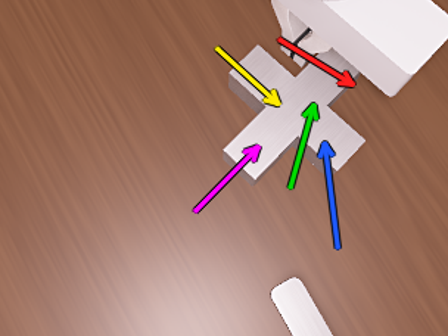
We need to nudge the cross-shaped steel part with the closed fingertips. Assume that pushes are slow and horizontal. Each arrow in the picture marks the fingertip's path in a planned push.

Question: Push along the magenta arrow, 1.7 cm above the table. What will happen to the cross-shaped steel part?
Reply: It slides along with almost no turn.
